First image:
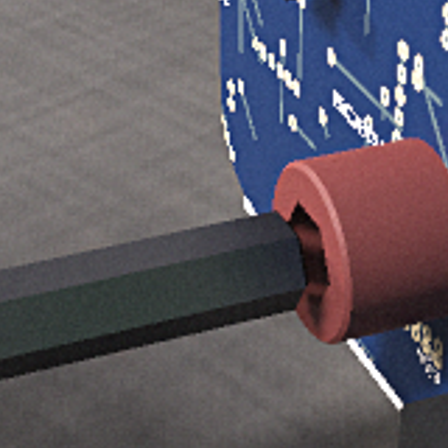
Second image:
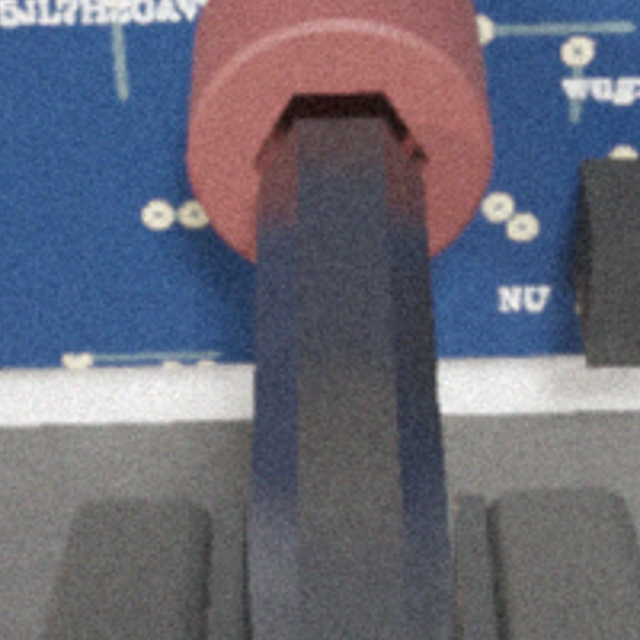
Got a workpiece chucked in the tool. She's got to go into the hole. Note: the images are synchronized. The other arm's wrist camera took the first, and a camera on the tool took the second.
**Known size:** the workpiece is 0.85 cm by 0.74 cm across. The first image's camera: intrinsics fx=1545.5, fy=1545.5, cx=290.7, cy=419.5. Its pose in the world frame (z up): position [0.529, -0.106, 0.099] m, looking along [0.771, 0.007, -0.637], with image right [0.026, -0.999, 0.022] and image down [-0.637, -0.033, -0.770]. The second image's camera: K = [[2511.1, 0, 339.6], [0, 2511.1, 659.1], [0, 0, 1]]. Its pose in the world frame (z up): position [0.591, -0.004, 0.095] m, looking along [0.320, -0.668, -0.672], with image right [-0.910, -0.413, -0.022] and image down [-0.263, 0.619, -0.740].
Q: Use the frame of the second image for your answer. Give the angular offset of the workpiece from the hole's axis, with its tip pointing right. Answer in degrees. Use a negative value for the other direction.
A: 0
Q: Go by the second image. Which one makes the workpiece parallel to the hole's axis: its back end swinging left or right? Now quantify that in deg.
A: 0 degrees
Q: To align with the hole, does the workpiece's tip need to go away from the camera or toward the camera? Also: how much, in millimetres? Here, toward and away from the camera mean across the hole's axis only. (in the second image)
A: toward, 0.1 mm
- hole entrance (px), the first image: (307, 255)
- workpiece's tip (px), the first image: (291, 259)
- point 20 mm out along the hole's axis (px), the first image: (79, 306)
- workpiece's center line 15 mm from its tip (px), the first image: (121, 297)
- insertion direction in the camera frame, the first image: [0.92, -0.24, 0.32]
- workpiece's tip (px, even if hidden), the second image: (341, 178)
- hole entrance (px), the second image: (340, 161)
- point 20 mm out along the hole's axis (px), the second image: (344, 392)
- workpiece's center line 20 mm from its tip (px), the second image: (346, 413)
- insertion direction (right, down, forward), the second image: [-0.01, -0.67, 0.74]
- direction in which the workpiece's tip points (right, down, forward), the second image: [-0.01, -0.67, 0.74]
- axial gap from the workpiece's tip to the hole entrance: 1.5 mm
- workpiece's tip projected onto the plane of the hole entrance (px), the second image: (340, 162)
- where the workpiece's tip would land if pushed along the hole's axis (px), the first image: (307, 255)
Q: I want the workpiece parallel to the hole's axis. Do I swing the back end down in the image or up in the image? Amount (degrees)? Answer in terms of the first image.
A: 0 degrees
